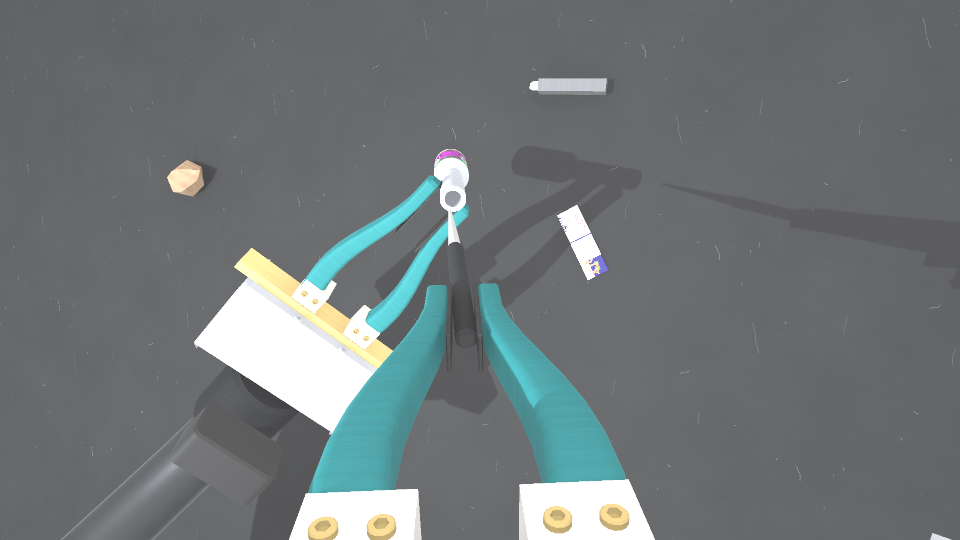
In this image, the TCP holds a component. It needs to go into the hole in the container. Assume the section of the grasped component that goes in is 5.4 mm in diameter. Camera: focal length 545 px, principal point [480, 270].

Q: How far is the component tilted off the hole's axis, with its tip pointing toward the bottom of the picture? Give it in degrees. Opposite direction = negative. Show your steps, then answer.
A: Tip at [449, 208]
50 mm back along its center line: [454, 247]
If it were straight, that would be at [451, 240]
The difference has a component of 7.0 px toward the bottom of the picture
At about 2.35 px/mm, that's 7.0 / 2.35 = 3.0 mm
Its rear end leans asin(3.0 / 50) = 3° that way, so its tip points toward the top of the picture
Answer: -3
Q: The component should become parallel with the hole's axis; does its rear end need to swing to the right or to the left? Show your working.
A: Tip at [449, 208]
50 mm back along its center line: [454, 247]
If it were straight, that would be at [451, 240]
The difference has a component of 3.5 px to the right
At about 2.47 px/mm, that's 3.5 / 2.47 = 1.4 mm
Its rear end leans asin(1.4 / 50) = 2° that way, so its tip points to the left
Answer: left
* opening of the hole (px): [452, 198]
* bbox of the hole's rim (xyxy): [444, 190, 461, 207]
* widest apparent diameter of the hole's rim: 17 px
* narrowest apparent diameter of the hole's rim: 17 px
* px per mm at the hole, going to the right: 1.9
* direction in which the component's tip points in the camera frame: [-0.09, -0.42, 0.90]
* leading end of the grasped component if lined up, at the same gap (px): [453, 210]
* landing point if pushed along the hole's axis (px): [449, 197]
